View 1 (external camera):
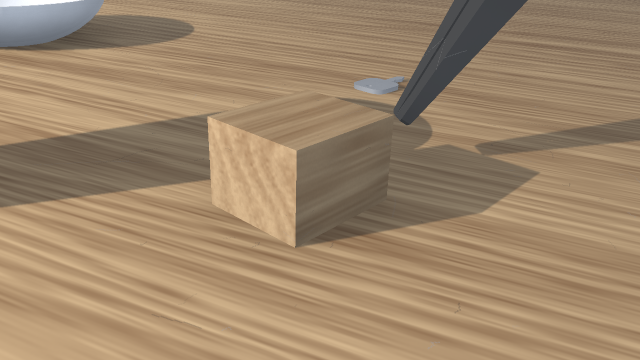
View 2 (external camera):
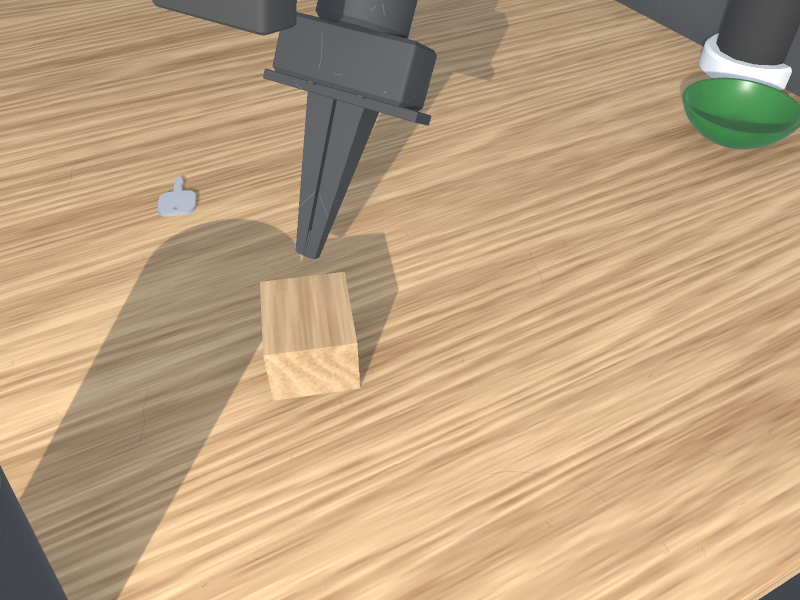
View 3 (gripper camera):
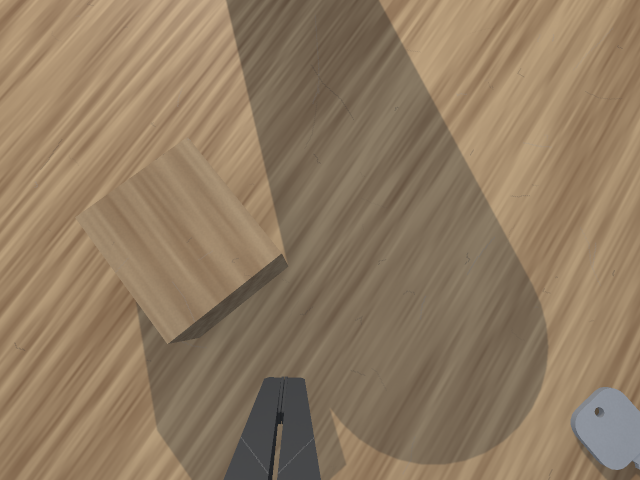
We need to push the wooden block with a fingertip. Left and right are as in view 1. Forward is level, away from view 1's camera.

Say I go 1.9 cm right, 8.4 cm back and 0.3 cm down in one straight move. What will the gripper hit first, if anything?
Nothing
